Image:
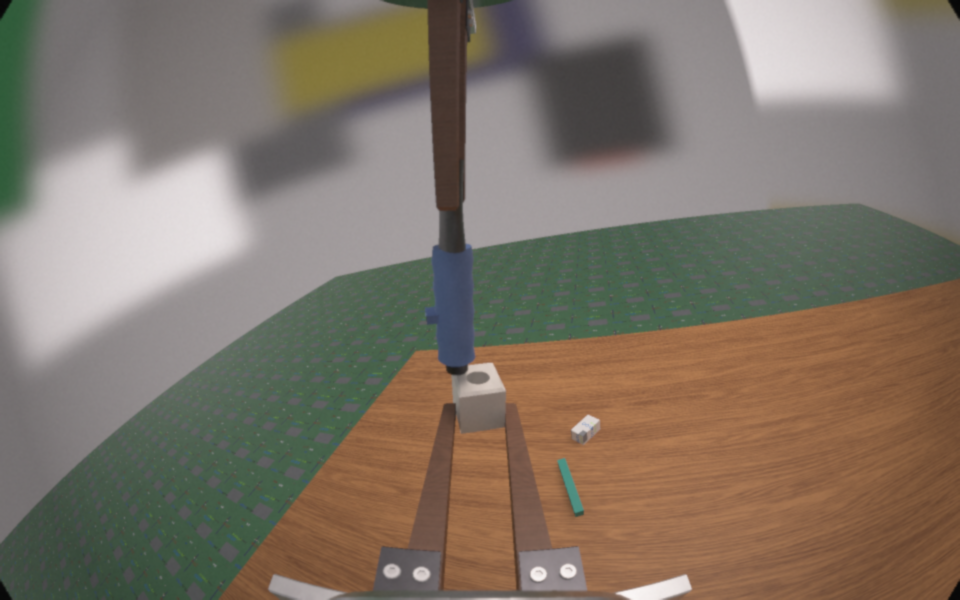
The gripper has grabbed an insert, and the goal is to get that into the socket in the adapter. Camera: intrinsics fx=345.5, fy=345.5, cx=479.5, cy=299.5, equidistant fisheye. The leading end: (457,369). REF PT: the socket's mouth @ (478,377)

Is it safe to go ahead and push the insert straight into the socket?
Not yet. Shift the insert 8 mm to the right and 1 mm toward the viewer. Then guide it straight in.
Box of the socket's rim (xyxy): [466, 371, 489, 384]
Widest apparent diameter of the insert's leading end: 21 px
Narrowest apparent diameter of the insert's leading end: 11 px
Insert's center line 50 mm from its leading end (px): (452,246)
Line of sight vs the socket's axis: 56°
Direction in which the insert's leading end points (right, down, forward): [0.01, 0.93, 0.36]
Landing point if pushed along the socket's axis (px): (457,377)
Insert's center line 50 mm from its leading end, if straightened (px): (452,246)
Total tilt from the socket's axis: 0°
